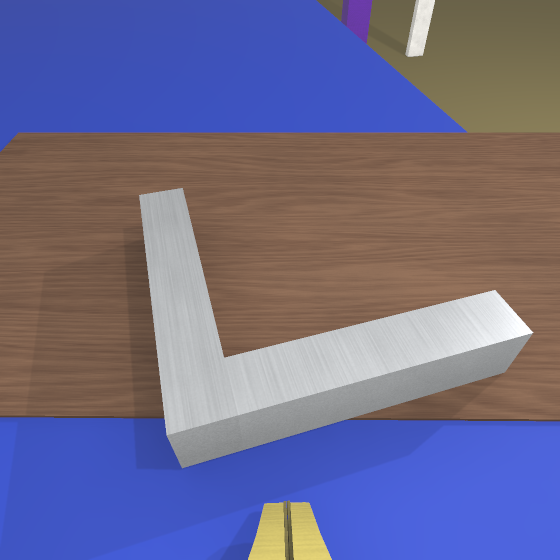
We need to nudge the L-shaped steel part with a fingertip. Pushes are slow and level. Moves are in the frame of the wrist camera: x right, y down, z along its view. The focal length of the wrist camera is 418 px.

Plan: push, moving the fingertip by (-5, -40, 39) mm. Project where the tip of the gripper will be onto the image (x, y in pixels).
(274, 367)

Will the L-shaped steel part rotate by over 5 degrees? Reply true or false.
false

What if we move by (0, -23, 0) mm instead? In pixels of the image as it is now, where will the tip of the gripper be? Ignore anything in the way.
(286, 443)

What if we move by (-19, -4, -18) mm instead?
(223, 530)

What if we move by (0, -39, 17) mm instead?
(286, 383)
